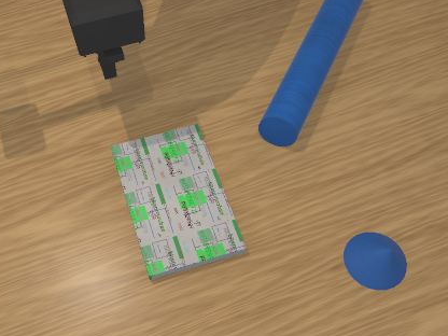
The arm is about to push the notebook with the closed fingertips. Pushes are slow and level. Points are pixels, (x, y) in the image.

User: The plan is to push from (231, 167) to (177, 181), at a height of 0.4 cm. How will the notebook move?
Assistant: It slides, and turns counterclockwise by about 5° (seen from above).
